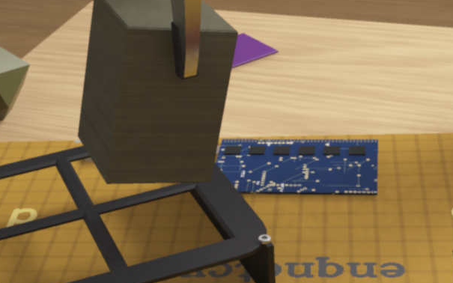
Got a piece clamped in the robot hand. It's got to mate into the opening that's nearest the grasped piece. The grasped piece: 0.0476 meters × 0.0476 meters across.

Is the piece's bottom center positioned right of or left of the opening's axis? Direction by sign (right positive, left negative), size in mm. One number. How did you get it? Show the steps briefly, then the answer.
Bottom at [142, 159], opening at [162, 223]
Gap along the axis ≈ 34.7 mm
Pushed straight in, it lands at [150, 224]
Its miss has a component of 12.5 px left
Scale that way ≈ 2.16 px/mm
Offset = 12.5 / 2.16 = 5.8 mm
Final answer: -5.8
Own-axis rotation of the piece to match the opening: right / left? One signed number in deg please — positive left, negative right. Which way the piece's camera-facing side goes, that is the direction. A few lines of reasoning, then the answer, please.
Across its bottom, its midline runs from [92, 160] to [190, 159]
Matched to the opening, that would run from [92, 160] to [190, 159]
So it's rolled about 0°
Final answer: 0
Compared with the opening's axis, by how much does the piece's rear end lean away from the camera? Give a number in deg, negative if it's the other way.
4
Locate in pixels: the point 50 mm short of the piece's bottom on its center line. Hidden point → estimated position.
[158, 53]
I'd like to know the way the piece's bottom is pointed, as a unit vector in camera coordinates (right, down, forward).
[-0.14, 0.88, 0.45]
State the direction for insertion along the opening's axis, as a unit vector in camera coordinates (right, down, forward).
[0.10, 0.84, 0.53]
